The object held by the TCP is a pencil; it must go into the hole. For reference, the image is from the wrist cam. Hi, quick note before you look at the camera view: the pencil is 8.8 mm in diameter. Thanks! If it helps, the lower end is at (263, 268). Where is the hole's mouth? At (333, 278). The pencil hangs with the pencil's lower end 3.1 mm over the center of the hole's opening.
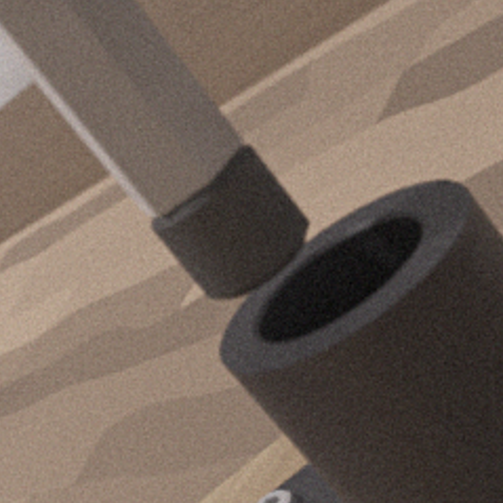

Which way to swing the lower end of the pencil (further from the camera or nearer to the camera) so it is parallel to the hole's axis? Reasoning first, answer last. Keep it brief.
If it were straight, the pencil would be seen about 69° from end-on
It's seen about 71° from end-on
Its upper end leans 71 - 69 = 2° further from the camera, so its lower end points nearer to the camera
Answer: further

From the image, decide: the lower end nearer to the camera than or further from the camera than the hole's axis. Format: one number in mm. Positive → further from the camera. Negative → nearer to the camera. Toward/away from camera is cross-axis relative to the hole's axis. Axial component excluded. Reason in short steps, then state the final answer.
Lower end at (263, 268), hole at (333, 278)
Gap along the axis ≈ 3.1 mm
Pushed straight in, it lands at (286, 295)
Its miss has a component of 14.7 px further from the camera
Scale that way ≈ 5.05 px/mm
Offset = 14.7 / 5.05 = 2.9 mm
Answer: 2.9
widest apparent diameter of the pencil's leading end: 98 px
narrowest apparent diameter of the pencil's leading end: 28 px
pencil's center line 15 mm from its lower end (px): (147, 122)
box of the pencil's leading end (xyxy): [224, 236, 304, 299]
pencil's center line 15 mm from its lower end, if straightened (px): (145, 126)
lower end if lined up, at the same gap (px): (310, 249)
